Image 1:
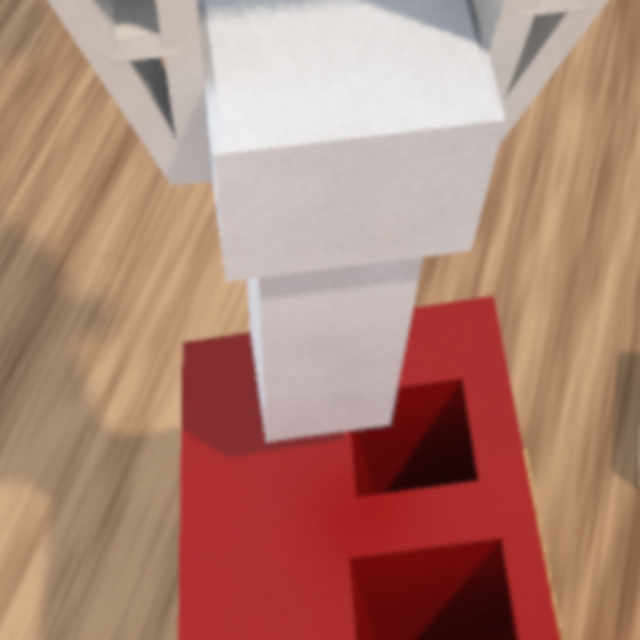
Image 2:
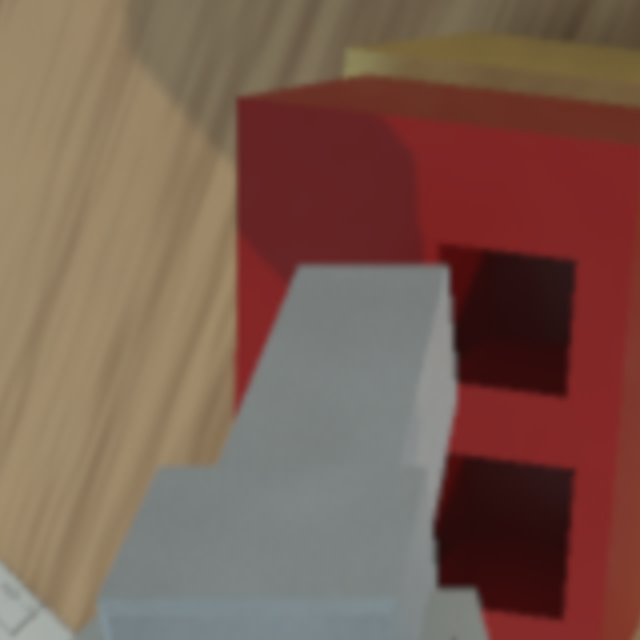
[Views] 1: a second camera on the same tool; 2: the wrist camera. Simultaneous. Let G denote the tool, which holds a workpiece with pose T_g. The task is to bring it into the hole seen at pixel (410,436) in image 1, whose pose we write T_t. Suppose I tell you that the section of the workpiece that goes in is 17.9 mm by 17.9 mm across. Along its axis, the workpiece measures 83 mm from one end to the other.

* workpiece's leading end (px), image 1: (318, 375)
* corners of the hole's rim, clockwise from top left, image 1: (347, 394), (462, 378), (479, 481), (356, 497)
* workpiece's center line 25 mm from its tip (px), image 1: (322, 300)
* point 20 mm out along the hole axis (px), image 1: (395, 364)
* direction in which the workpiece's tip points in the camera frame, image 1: [-0.01, 0.49, 0.87]
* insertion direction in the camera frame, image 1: [0.17, 0.64, 0.75]
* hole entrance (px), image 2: (503, 321)
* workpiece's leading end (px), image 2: (379, 333)
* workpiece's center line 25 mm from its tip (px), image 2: (353, 424)
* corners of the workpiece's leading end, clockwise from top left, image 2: (299, 265), (446, 266), (456, 398), (314, 398)
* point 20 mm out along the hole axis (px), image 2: (466, 350)
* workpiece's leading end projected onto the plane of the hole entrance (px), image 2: (421, 307)
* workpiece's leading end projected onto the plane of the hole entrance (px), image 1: (339, 443)
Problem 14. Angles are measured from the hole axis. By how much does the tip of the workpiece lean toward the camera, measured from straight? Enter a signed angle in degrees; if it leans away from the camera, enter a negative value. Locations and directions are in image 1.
-14°
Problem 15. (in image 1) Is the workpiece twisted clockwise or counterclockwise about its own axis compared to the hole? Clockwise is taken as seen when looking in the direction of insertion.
counterclockwise
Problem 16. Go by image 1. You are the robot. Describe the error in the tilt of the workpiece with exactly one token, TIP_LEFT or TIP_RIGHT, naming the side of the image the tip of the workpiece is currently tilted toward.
TIP_LEFT
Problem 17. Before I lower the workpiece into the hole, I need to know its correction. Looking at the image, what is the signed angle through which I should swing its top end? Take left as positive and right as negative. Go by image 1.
8°
